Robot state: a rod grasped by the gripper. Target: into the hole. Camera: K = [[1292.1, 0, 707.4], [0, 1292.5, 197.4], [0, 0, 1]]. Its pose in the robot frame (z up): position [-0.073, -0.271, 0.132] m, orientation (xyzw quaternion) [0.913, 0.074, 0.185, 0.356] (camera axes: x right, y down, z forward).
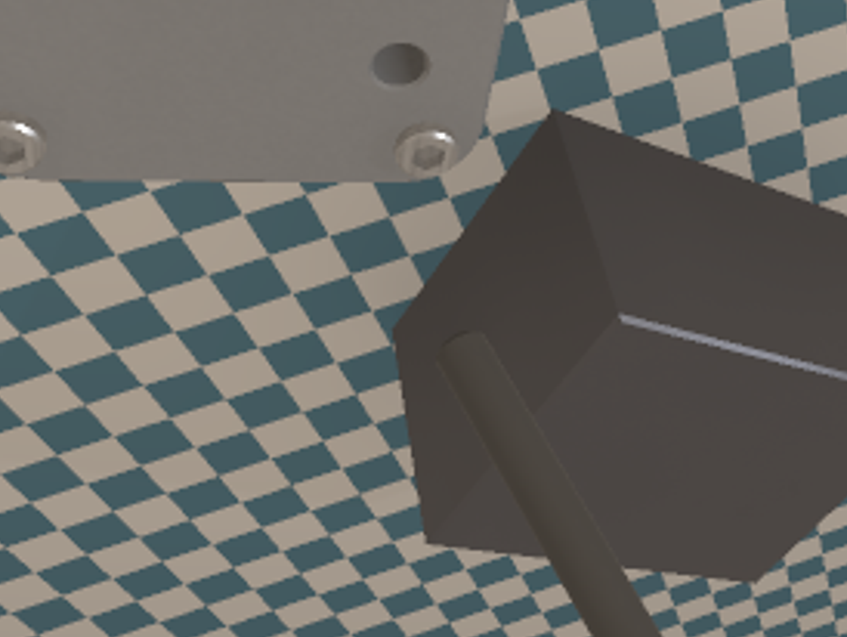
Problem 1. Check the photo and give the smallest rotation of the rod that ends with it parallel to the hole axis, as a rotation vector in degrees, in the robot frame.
[-8, -19, 0]
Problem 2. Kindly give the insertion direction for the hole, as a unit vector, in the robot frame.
[0.00, 0.00, -1.00]
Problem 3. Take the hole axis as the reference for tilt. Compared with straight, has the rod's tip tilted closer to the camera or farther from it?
Closer to the camera.
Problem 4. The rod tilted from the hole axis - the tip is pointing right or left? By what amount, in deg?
16.4 deg left
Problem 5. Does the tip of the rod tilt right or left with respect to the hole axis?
left
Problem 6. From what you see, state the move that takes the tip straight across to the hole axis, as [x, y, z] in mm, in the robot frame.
[-2.6, 8.6, 0.0]
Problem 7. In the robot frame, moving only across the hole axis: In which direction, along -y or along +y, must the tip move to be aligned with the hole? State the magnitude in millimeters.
8.6 mm +y
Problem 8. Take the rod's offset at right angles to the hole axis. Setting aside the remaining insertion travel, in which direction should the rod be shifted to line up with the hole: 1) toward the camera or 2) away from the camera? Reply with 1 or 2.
1
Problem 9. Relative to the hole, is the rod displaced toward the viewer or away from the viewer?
Away from the viewer
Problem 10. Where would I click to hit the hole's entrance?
(399, 67)
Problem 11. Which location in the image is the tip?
(457, 342)
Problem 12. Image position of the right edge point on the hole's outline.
(426, 63)
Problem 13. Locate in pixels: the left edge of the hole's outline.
(373, 72)
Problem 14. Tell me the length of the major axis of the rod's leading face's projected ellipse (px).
39
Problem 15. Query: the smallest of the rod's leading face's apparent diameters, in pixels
16
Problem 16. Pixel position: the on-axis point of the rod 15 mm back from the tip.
(543, 492)
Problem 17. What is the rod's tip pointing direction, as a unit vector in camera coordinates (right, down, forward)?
[-0.53, -0.73, 0.42]
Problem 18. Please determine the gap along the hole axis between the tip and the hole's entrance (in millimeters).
26.2
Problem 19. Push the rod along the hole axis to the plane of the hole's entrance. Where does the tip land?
(415, 139)
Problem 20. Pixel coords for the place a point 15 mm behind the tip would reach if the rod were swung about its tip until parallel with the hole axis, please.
(487, 492)
